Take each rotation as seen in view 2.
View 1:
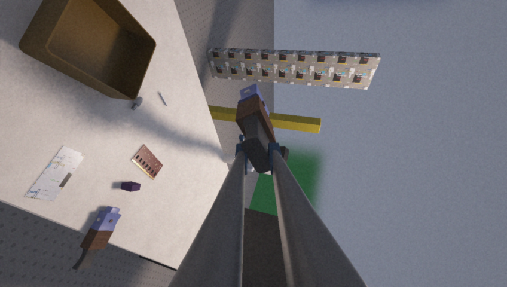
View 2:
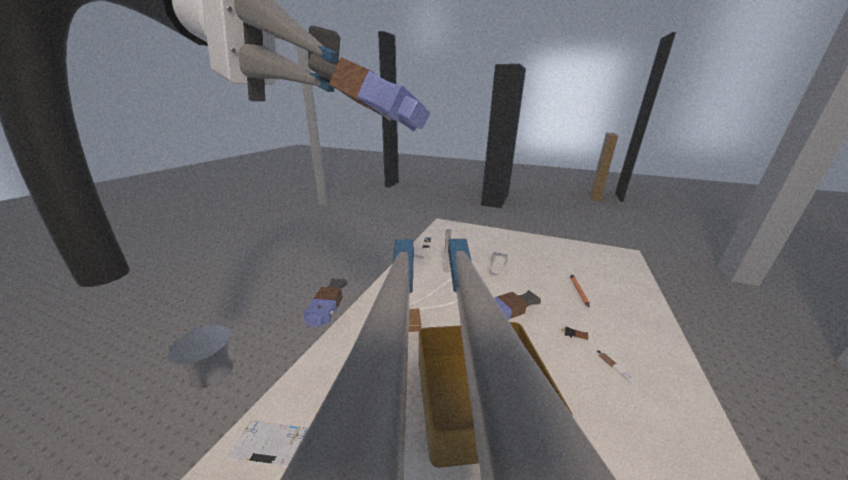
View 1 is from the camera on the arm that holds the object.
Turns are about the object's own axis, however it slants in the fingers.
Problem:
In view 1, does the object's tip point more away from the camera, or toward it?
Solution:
away
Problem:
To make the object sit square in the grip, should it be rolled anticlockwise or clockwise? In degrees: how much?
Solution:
24° anticlockwise
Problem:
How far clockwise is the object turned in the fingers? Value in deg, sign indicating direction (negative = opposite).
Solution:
24
